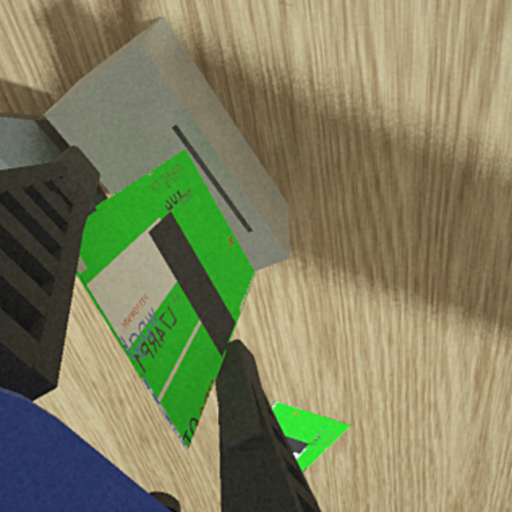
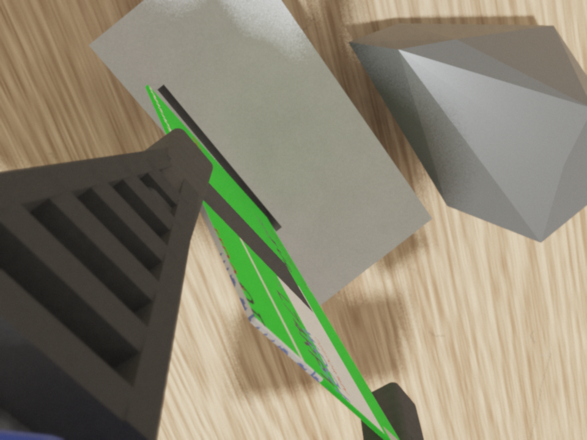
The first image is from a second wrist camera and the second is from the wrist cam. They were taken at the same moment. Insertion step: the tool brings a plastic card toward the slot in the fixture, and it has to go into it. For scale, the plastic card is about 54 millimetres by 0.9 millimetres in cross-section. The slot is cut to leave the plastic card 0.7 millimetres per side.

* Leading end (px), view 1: [220, 212]
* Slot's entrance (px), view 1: [214, 181]
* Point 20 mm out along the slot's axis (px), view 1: [208, 210]
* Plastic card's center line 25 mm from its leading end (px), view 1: [202, 237]
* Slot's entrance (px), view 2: [223, 162]
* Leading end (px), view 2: [212, 158]
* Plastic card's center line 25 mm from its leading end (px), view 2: [238, 206]
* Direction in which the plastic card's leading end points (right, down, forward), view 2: [-0.35, -0.53, 0.77]
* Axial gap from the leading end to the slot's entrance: 14.1 mm
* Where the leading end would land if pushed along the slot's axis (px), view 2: [208, 147]
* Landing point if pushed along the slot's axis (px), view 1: [224, 192]

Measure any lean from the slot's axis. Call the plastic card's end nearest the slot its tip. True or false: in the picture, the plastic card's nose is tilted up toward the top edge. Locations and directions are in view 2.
True

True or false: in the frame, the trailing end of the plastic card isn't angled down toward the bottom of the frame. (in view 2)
False

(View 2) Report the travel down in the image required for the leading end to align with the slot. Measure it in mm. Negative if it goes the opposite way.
4.5

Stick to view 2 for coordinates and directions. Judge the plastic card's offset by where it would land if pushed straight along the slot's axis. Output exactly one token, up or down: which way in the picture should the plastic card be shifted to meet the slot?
down

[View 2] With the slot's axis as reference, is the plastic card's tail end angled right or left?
Right

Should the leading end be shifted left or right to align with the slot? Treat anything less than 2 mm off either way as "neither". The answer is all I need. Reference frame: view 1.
Left

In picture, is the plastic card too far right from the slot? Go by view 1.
Yes
